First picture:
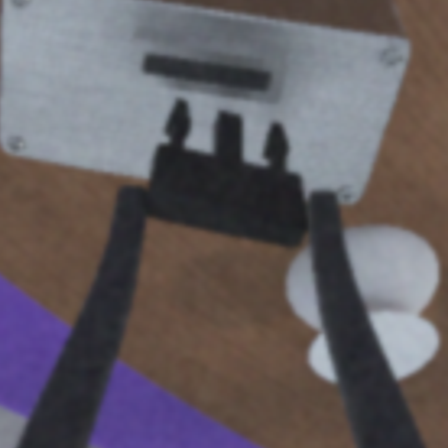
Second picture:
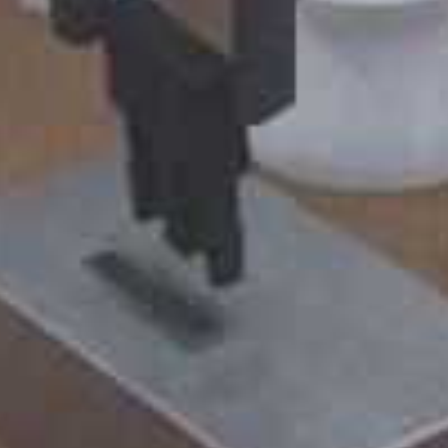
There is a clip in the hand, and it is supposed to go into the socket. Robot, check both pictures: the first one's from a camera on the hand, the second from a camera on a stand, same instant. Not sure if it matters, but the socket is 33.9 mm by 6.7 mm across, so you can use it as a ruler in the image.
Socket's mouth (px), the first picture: (206, 72)
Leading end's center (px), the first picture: (227, 119)
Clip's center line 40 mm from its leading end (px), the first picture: (227, 218)
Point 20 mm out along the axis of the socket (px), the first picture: (203, 119)
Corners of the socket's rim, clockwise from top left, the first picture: (143, 52), (273, 72), (268, 92), (140, 73)
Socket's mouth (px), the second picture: (152, 293)
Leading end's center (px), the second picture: (188, 247)
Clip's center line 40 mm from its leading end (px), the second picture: (171, 43)
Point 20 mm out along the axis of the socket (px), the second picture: (147, 191)
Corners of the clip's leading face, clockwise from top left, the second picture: (132, 216), (160, 205), (245, 278), (216, 290)
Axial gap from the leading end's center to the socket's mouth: 0.3 mm
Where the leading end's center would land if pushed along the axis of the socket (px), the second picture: (188, 248)
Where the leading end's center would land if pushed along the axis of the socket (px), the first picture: (227, 118)

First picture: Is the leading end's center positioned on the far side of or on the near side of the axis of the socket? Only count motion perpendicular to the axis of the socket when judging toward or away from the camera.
Far side

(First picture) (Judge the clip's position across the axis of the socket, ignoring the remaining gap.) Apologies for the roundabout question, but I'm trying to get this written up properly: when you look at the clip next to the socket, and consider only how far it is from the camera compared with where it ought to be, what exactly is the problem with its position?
It's too far from the camera

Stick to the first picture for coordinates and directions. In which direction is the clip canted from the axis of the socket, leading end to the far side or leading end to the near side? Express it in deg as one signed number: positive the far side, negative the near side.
3

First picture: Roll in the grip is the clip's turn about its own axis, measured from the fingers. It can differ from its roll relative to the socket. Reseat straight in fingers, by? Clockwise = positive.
-15°

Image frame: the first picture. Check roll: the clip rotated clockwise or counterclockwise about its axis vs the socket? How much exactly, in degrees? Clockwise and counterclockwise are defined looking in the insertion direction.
Clockwise, 7 degrees

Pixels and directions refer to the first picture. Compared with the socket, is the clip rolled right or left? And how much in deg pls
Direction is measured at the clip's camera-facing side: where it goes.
Right, 7 degrees

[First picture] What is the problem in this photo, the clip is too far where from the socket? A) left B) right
B

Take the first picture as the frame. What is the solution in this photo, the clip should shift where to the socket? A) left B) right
A

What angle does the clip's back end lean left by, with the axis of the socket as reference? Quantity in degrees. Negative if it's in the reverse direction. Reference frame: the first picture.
-1
